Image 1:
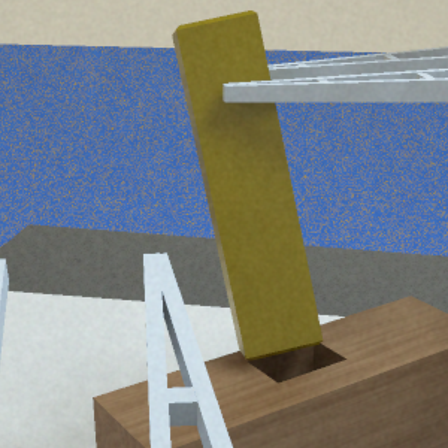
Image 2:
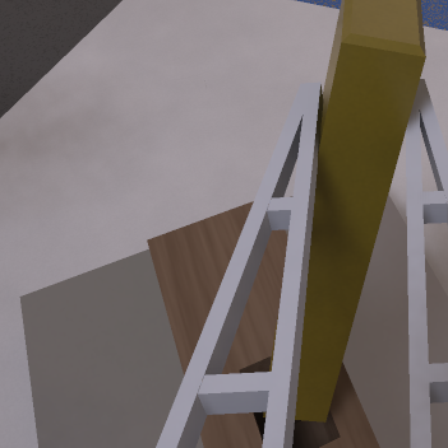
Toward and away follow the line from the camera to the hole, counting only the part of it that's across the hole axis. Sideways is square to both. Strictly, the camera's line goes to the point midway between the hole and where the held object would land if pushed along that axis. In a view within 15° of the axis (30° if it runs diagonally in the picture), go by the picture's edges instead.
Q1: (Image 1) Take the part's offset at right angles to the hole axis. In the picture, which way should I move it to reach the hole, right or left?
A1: right
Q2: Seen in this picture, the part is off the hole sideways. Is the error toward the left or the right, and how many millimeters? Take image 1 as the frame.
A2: Toward the left, 5 mm
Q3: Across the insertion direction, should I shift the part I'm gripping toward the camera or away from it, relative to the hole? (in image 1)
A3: I should shift it toward the camera.
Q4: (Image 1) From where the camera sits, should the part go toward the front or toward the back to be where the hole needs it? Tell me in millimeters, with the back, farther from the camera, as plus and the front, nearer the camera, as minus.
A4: -1 mm
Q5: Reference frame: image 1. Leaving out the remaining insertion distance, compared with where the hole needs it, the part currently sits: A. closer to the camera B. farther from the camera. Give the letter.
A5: B
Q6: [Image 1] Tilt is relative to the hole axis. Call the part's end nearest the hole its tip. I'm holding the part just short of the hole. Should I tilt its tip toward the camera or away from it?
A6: Away from the camera.
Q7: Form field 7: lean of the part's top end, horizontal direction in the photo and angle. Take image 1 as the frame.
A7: Left, 12°
